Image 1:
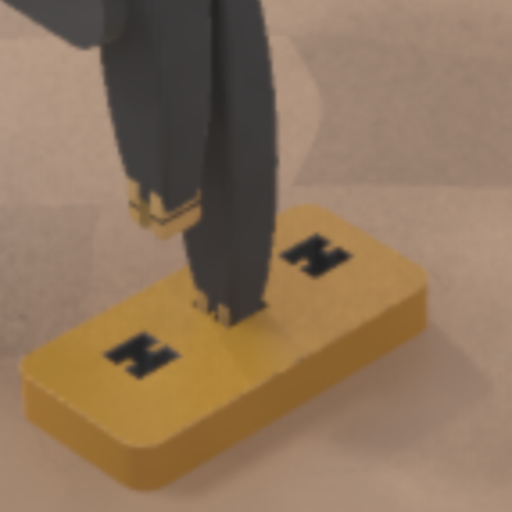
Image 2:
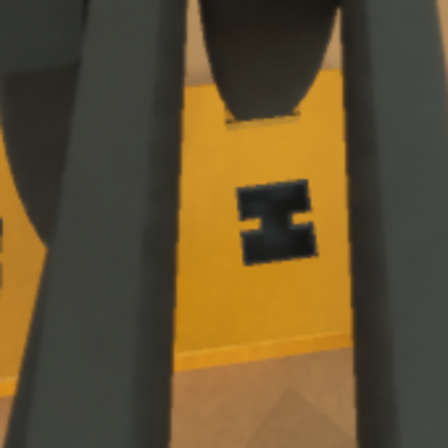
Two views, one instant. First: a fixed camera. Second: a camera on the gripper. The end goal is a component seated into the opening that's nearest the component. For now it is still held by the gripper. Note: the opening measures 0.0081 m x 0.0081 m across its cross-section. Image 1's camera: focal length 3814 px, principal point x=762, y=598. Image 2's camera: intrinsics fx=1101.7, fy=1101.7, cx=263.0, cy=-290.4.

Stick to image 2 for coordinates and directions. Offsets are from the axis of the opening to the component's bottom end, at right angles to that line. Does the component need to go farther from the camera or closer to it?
Closer to the camera, by 5 mm.
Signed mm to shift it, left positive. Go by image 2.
-2 mm
